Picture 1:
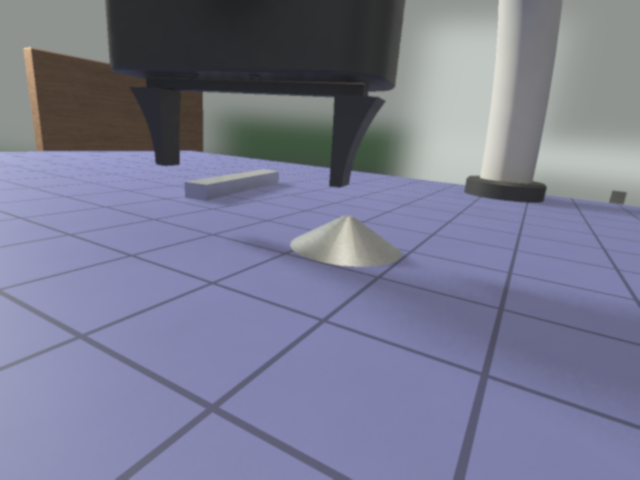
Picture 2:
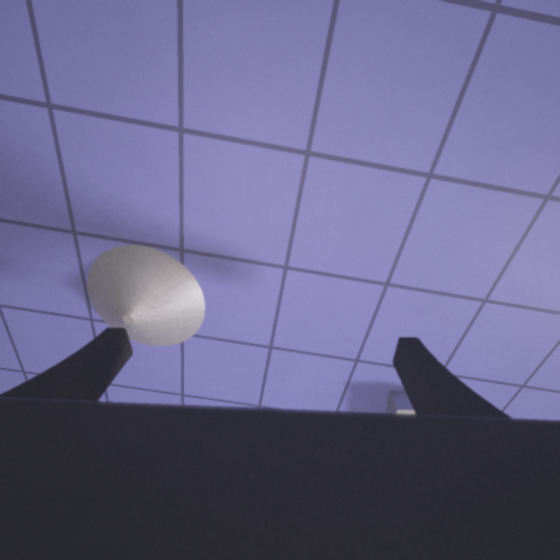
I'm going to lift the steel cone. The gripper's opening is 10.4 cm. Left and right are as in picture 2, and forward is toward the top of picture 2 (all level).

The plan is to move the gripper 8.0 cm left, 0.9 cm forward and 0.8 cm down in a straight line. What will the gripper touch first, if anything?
Nothing
